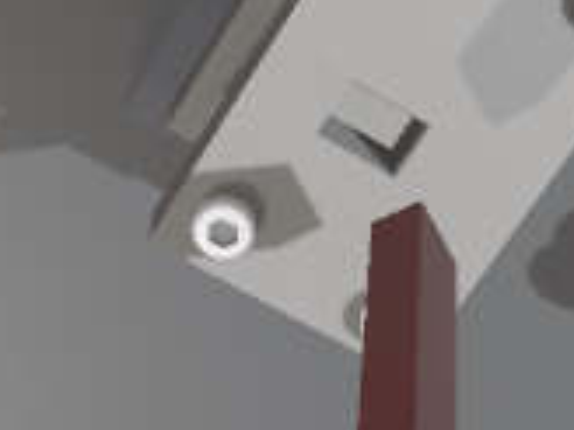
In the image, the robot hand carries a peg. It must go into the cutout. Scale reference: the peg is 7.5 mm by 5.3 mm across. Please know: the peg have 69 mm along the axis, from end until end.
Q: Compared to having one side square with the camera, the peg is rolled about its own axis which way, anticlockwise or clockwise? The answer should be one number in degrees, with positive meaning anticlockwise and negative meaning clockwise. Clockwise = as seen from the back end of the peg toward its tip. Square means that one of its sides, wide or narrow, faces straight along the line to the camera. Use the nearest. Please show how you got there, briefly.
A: Across its tip, its midline runs from (389, 254) to (439, 231)
Square to the camera, that would run from (386, 242) to (442, 244)
So it's rolled about 28° anticlockwise
Final answer: 28

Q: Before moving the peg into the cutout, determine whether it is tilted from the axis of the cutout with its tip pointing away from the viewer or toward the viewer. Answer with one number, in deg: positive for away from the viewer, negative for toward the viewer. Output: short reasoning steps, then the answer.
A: Tip at (414, 243)
30 mm back along its center line: (409, 410)
If it were straight, that would be at (423, 410)
The difference has a component of 0.3 px toward the viewer
At about 10.19 px/mm, that's 0.3 / 10.19 = 0.0 mm
Its back end leans asin(0.0 / 30) = 0° that way
Final answer: 0

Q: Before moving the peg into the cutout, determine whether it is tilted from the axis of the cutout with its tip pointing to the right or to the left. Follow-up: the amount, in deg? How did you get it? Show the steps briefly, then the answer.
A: Tip at (414, 243)
30 mm back along its center line: (409, 410)
If it were straight, that would be at (423, 410)
The difference has a component of 14.0 px to the left
At about 11.97 px/mm, that's 14.0 / 11.97 = 1.2 mm
Its back end leans asin(1.2 / 30) = 2° that way, so its tip points to the right
Final answer: Right, 2°

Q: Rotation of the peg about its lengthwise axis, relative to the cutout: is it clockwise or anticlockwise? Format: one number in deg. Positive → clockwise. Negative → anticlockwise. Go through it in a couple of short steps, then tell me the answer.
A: Across its tip, its midline runs from (389, 254) to (439, 231)
Matched to the cutout, that would run from (399, 263) to (429, 221)
So it's rolled about 31° clockwise
Final answer: 31

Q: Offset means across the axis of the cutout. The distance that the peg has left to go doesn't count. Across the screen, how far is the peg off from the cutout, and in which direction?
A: 3.7 mm to the right

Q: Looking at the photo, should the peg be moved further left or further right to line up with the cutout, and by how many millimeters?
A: Further left, 3.7 mm

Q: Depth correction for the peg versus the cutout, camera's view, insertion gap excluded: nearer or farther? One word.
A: nearer

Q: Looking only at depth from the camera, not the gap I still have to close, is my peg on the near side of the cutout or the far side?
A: It's on the far side.
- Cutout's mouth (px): (371, 130)
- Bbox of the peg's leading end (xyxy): [371, 199, 457, 285]
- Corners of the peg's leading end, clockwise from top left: (371, 222), (421, 199), (457, 263), (407, 285)
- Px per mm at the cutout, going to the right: 10.3
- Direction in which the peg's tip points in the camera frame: [0.00, -0.58, 0.82]
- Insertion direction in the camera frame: [-0.04, -0.58, 0.82]
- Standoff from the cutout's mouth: 10.9 mm
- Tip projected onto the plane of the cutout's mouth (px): (411, 191)
